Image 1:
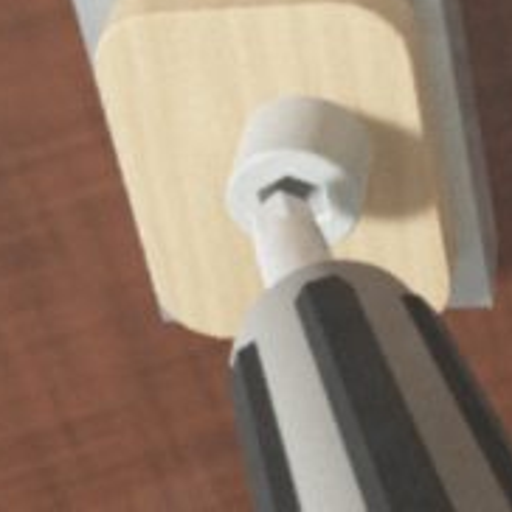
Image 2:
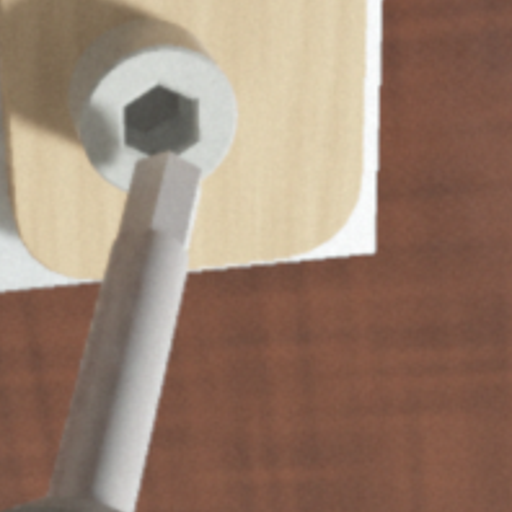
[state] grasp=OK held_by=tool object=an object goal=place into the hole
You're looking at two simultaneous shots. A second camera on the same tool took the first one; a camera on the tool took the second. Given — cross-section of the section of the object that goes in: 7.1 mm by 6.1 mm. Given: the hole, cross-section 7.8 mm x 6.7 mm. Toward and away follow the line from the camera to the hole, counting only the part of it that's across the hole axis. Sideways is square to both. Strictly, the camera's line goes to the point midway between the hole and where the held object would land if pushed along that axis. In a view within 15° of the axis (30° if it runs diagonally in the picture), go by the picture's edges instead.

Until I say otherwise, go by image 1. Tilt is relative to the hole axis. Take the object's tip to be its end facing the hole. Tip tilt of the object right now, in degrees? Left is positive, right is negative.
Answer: +10°
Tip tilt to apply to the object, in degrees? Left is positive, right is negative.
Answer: -10°
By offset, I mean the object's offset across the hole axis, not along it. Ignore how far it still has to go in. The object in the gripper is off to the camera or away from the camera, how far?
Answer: To the camera, 2.8 mm.
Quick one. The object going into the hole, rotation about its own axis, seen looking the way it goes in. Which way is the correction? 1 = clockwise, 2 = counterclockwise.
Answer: 2
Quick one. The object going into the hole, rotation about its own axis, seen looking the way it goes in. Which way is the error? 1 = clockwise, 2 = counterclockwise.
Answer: 1
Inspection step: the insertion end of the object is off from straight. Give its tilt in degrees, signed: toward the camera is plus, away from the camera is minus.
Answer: -31°
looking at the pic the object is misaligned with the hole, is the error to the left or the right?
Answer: to the left
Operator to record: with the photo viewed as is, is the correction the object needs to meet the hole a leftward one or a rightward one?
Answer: Rightward
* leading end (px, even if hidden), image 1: (281, 222)
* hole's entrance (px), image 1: (293, 204)
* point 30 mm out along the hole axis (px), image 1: (240, 423)
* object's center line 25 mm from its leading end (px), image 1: (308, 294)
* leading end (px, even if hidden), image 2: (168, 174)
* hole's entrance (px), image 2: (159, 123)
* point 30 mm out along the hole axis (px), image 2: (222, 245)
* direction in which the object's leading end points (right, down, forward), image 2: [0.26, -0.80, 0.55]
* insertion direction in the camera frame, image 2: [-0.04, -0.46, 0.89]
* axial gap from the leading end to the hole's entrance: 5.8 mm
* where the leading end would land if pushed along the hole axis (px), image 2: (158, 152)
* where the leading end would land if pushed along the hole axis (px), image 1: (290, 184)
